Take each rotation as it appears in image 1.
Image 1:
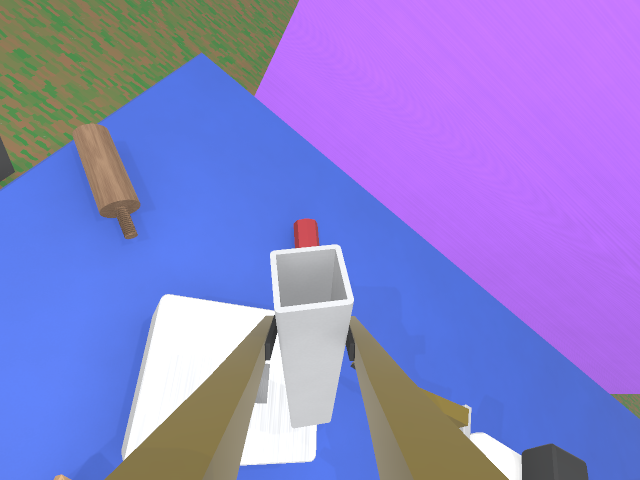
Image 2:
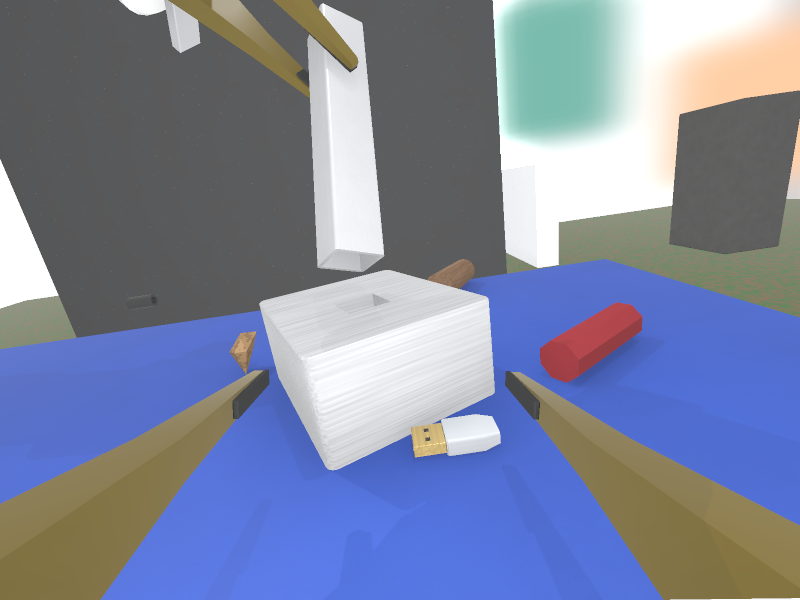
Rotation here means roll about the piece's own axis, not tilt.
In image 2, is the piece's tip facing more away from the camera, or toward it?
Toward

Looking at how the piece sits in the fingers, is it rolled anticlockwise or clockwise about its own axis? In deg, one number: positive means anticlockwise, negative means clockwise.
+8
